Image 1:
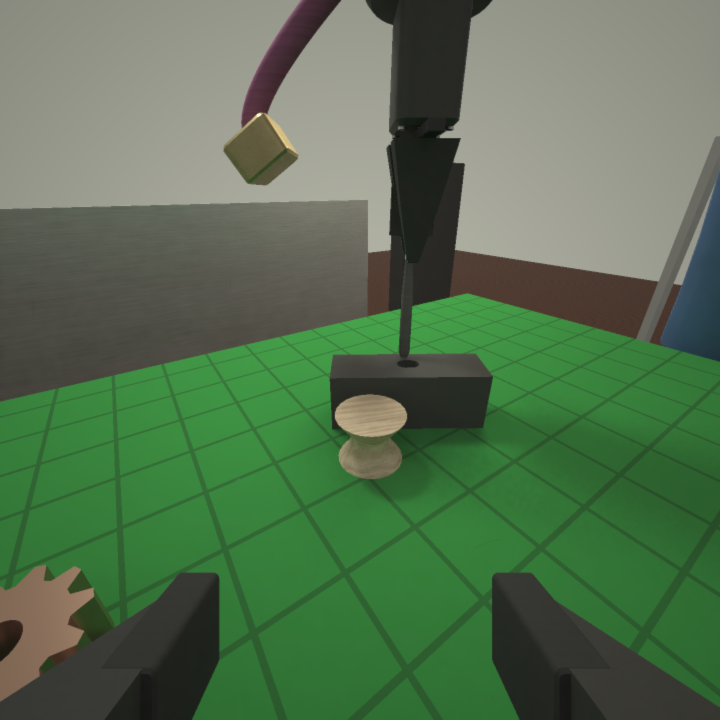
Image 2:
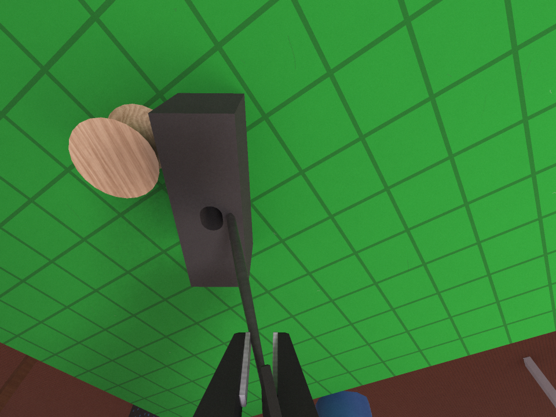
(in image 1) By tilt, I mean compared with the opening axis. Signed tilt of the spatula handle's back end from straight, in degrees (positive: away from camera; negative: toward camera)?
+15°
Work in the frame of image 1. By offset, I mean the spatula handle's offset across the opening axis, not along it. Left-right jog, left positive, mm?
-3.3 mm
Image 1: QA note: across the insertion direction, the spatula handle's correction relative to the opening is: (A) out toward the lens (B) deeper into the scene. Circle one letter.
A
